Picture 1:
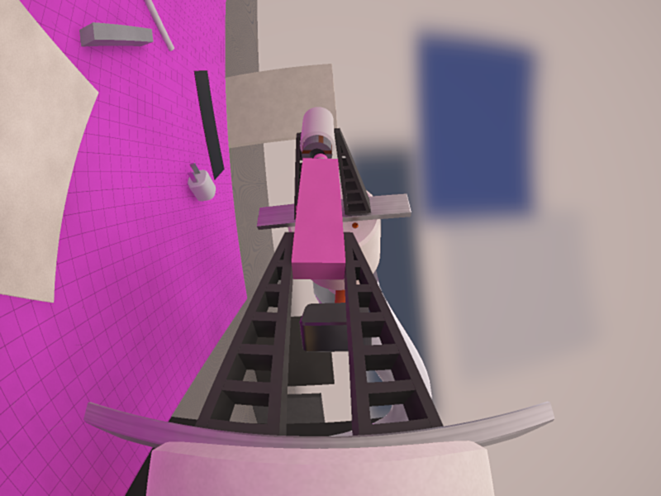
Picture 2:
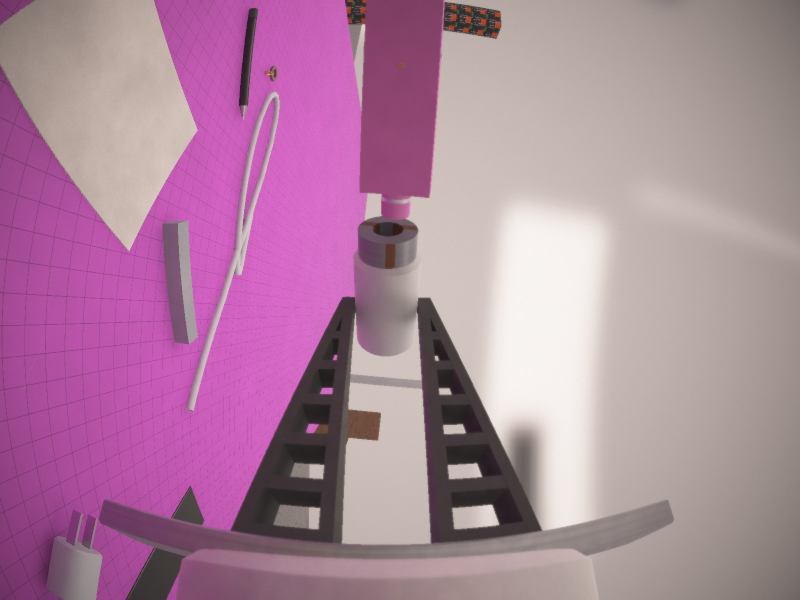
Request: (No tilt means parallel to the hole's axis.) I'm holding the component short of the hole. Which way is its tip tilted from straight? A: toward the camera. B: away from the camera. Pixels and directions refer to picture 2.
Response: A
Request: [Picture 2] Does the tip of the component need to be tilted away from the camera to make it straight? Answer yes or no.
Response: yes
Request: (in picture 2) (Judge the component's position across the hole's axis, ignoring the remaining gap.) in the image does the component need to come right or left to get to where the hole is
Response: left
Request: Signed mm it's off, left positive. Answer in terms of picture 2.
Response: -1.8 mm
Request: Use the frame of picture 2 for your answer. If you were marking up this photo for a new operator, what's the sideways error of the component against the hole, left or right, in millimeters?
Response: Right, 1.8 mm
